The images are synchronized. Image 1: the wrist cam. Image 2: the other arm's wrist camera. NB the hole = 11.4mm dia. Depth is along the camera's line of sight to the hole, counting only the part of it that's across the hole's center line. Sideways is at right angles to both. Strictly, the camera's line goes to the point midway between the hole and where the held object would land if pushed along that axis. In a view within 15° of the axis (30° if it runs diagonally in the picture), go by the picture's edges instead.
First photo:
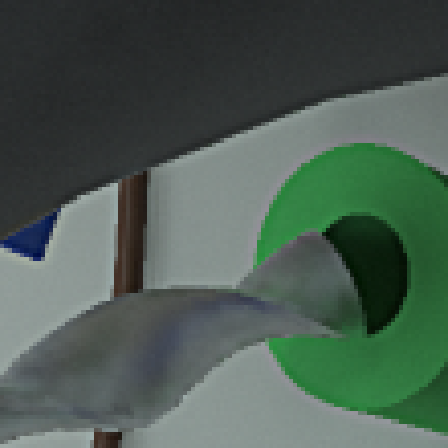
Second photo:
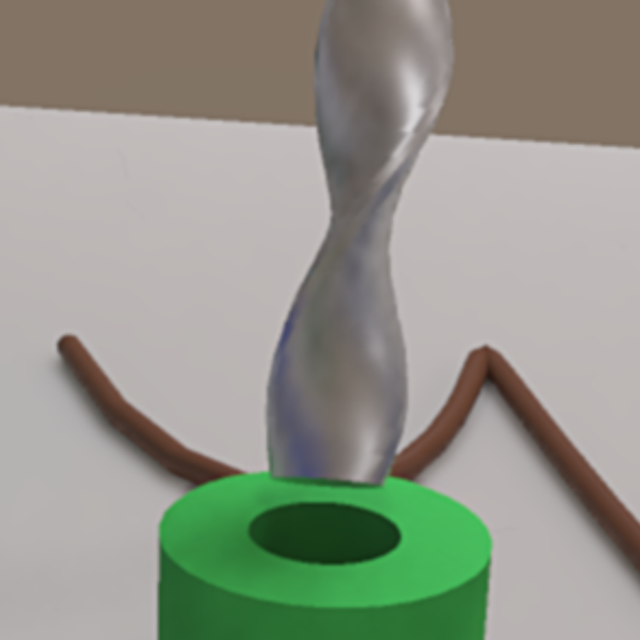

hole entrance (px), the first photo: (358, 274)
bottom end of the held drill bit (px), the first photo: (335, 283)
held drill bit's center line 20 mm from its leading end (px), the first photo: (175, 344)
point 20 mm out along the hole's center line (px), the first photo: (241, 231)
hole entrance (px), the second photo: (324, 532)
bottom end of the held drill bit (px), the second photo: (325, 482)
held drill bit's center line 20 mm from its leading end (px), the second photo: (361, 220)
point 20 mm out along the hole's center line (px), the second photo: (336, 270)
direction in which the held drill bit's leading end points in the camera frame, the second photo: [-0.14, 0.98, -0.15]
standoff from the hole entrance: 3.3 mm
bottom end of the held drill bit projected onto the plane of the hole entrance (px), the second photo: (323, 523)
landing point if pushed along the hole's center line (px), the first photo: (353, 290)

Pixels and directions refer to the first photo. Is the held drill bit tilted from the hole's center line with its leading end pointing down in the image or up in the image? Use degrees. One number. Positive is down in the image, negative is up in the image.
-28

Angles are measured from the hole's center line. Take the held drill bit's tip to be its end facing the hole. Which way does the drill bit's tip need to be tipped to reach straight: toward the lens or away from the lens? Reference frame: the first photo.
Away from the lens, by 10°.

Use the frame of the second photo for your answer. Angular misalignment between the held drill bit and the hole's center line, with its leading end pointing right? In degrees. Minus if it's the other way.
-5

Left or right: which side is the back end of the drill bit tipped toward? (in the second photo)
Right
